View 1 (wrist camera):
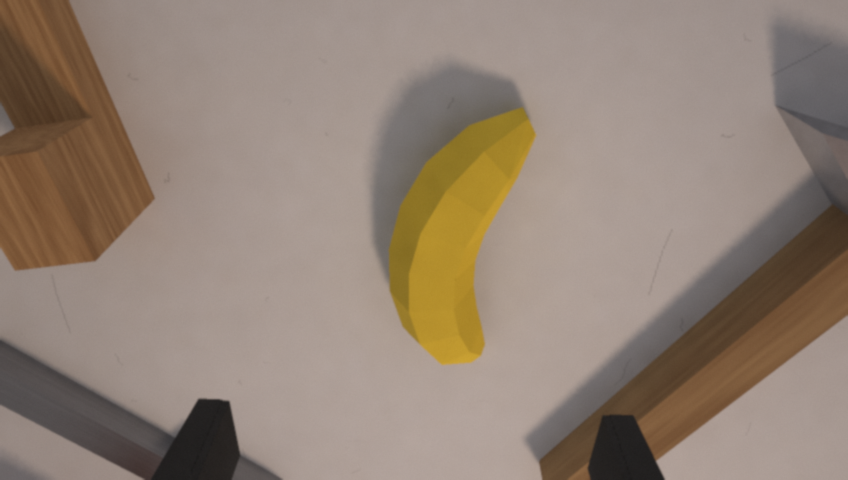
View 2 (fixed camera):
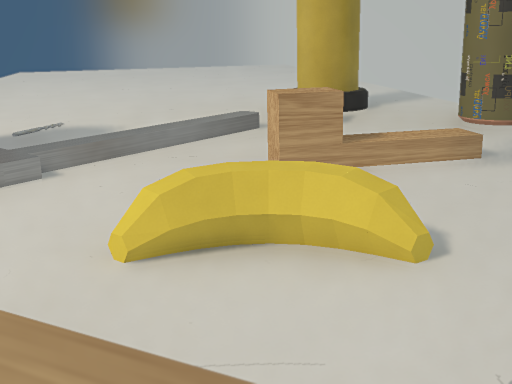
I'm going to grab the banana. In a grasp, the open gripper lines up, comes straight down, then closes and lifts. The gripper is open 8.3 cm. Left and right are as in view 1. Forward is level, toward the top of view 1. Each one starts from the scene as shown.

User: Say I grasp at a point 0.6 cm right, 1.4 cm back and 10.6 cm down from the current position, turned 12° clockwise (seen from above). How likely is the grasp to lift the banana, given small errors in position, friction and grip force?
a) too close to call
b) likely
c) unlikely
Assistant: b

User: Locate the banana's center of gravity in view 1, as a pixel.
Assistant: (447, 255)

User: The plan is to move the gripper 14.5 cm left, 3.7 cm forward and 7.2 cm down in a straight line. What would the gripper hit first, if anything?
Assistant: Nothing
